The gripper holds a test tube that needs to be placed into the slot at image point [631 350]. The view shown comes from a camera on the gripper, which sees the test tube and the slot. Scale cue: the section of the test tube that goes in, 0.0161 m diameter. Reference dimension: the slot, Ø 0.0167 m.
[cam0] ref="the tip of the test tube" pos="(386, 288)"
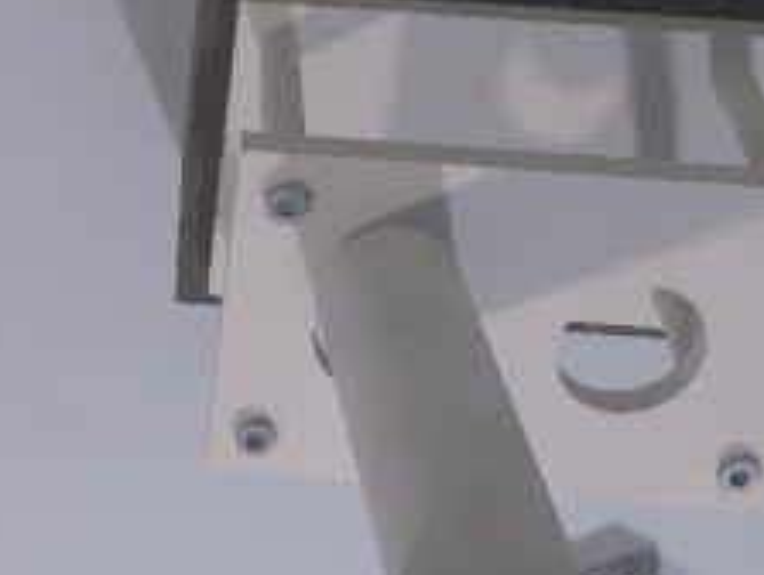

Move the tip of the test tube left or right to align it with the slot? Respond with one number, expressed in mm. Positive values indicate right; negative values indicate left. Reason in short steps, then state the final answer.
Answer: Tip at (386, 288), slot at (631, 350)
Gap along the axis ≈ 0.8 mm
Pushed straight in, it lands at (385, 285)
Its miss has a component of 224.9 px left
Scale that way ≈ 9.27 px/mm
Offset = 224.9 / 9.27 = 24.3 mm
Answer: 24.3
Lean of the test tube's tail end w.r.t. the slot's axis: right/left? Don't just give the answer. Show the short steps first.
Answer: Tip at (386, 288)
50 mm back along its center line: (471, 547)
If it were straight, that would be at (420, 555)
The difference has a component of 50.5 px right
At about 11.3 px/mm, that's 50.5 / 11.3 = 4.5 mm
Its tail end leans asin(4.5 / 50) = 5° that way, so its tip points left
Answer: Right
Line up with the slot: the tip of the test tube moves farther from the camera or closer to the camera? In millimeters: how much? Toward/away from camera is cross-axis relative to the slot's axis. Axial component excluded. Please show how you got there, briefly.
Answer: Tip at (386, 288), slot at (631, 350)
Gap along the axis ≈ 0.8 mm
Pushed straight in, it lands at (385, 285)
Its miss has a component of 124.9 px closer to the camera
Scale that way ≈ 7.72 px/mm
Offset = 124.9 / 7.72 = 16.2 mm
Answer: 16.2 mm farther
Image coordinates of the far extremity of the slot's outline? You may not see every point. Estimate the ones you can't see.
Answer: (642, 410)
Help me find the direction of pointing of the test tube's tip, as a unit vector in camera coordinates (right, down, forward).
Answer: [0.00, -0.61, 0.79]
